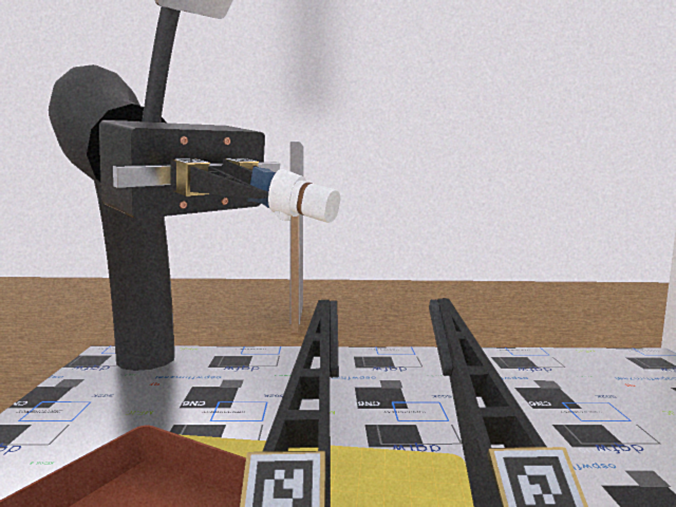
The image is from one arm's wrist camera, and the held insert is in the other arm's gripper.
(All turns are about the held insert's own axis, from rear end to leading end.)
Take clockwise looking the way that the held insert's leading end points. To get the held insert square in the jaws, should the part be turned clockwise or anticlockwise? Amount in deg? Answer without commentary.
clockwise, 8°
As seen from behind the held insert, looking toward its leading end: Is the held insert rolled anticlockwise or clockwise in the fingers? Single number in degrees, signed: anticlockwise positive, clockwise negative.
8
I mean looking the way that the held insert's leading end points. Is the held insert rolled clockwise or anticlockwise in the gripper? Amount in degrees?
anticlockwise, 8°
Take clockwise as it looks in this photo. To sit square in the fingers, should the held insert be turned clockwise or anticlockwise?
anticlockwise
